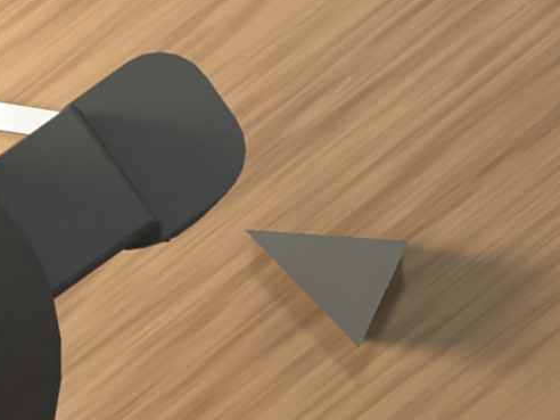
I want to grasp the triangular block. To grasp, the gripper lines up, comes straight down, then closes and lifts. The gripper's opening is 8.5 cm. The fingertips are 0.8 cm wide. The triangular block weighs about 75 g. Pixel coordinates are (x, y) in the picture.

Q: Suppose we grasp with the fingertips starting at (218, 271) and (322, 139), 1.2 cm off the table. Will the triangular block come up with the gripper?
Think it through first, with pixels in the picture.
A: Way in: clear.
The fingers overlap it by 3.0 cm from their tips.
Width at the pads: 0.1 cm
Once gripped, the pads press on it about 20° from head-on.
Weight: about 75 g
Center of mass: (337, 272), 4.6 cm horizontally from the middle of where it's gripped
The pads can hold that.
Answer: Yes.
